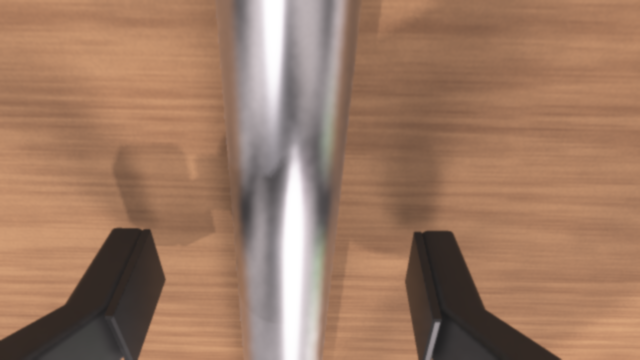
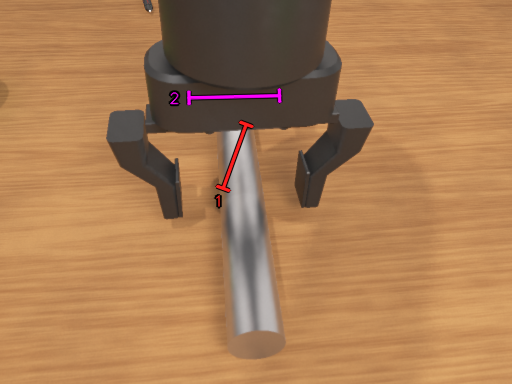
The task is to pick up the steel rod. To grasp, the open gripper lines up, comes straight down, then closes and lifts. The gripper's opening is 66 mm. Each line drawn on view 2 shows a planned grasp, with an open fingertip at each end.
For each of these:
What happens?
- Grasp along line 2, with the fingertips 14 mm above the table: The fingers miss it, and close on air.
